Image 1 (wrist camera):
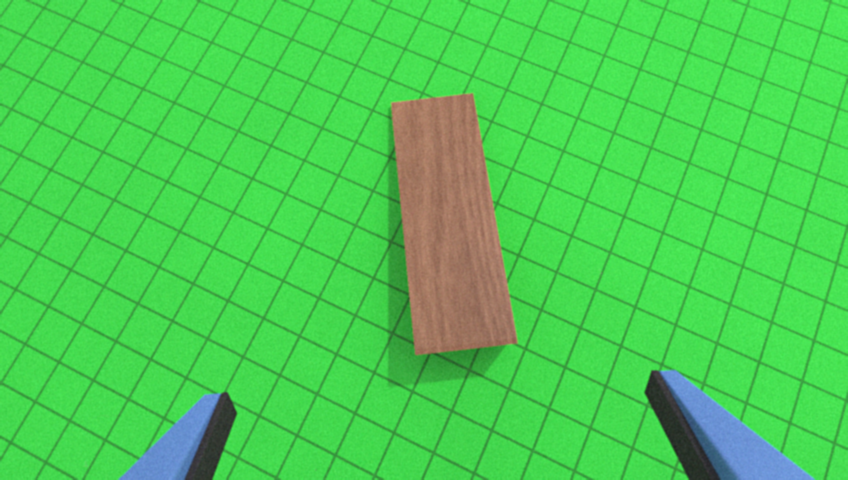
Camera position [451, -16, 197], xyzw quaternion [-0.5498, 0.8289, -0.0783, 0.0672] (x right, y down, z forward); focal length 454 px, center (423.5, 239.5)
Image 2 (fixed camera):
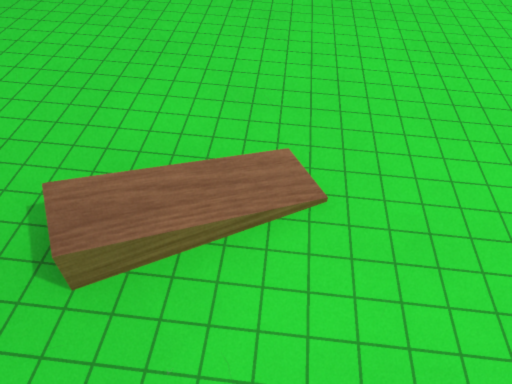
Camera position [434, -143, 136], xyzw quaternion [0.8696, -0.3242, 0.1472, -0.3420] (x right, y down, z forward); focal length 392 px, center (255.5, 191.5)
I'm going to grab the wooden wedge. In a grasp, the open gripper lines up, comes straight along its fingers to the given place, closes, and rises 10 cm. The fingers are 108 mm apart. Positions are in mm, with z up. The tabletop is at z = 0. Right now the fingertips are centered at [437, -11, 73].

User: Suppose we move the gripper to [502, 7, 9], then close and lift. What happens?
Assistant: A finger hits the wooden wedge on the way in.

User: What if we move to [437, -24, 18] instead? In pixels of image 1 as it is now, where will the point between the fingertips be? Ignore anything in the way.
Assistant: [470, 359]

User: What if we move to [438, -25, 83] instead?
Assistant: [491, 369]

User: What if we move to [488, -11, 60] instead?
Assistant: [374, 228]
